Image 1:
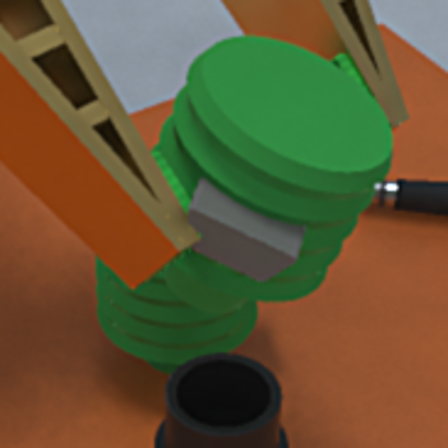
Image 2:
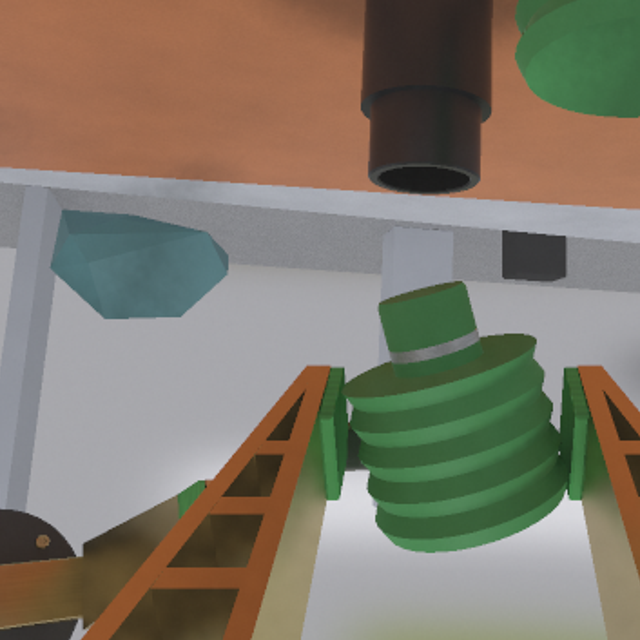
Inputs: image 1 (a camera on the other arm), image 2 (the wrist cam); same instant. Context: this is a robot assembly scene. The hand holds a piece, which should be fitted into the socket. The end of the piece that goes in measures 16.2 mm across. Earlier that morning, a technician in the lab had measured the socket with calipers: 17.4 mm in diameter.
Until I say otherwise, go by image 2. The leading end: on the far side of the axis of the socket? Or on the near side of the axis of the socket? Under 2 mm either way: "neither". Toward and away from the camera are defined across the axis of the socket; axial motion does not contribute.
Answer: Near side

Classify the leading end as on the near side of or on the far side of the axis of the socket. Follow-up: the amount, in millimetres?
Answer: 6.2 mm to the near side

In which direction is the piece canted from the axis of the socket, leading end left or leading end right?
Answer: Left

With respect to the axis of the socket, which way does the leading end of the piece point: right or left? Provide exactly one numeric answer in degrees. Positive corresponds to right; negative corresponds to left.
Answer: -16

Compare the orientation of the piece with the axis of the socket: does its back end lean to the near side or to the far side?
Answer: Far side

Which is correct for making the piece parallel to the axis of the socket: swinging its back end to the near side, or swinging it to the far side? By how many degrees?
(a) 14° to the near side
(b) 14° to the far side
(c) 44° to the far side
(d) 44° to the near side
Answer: a
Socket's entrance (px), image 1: [223, 391]
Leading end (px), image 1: [203, 281]
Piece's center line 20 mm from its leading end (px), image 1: [249, 195]
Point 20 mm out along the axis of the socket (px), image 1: [227, 310]
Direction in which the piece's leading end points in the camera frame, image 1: [-0.37, 0.65, 0.67]
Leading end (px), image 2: [420, 292]
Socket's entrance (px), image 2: [424, 180]
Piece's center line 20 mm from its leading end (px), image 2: [448, 400]
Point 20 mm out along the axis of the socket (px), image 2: [421, 284]
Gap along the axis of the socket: 22.4 mm
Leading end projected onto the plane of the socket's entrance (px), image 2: [424, 171]
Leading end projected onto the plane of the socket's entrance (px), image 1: [201, 374]
